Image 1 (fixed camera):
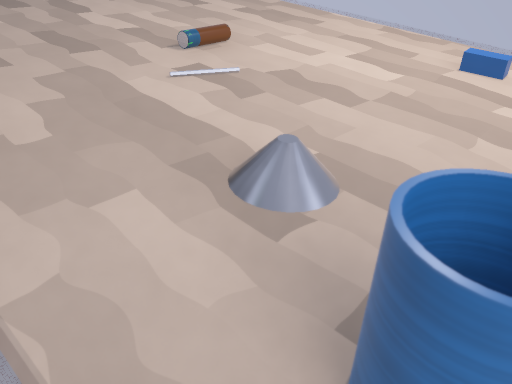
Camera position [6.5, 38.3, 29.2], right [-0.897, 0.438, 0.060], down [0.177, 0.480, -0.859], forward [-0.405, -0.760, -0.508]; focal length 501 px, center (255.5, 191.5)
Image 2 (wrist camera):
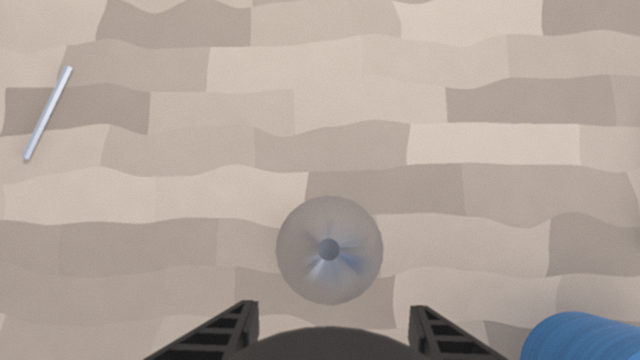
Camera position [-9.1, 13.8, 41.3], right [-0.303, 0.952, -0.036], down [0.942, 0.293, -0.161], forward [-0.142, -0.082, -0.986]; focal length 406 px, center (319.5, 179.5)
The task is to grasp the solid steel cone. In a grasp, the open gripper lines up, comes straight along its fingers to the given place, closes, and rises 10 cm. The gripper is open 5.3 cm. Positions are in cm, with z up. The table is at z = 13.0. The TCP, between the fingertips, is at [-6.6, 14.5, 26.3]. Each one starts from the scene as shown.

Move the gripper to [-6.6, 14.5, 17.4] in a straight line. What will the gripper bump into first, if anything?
Nothing

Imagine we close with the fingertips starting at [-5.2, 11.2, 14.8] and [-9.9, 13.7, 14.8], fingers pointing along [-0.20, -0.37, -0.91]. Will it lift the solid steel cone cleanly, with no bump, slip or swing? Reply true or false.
false
